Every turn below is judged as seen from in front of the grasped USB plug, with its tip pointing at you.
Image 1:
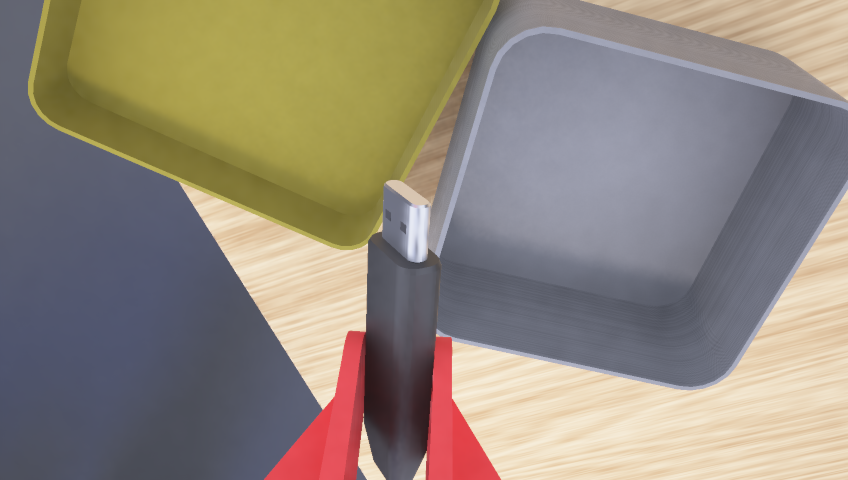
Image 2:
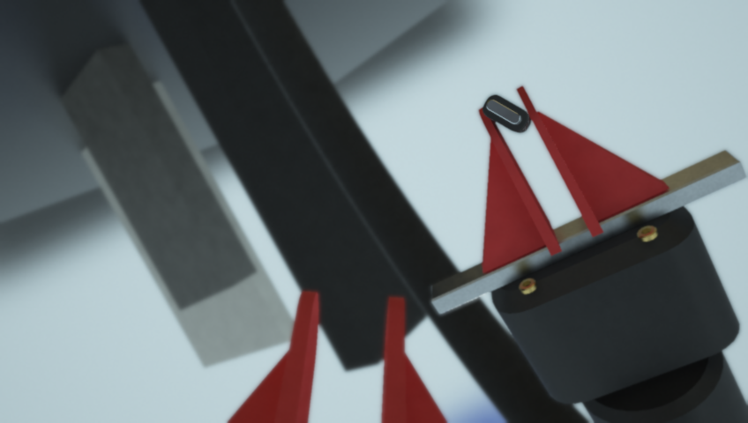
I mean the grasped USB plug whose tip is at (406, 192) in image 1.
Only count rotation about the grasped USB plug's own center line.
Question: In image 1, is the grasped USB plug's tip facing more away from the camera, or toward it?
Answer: Toward

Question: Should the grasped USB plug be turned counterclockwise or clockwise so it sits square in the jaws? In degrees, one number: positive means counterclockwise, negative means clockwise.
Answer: -31
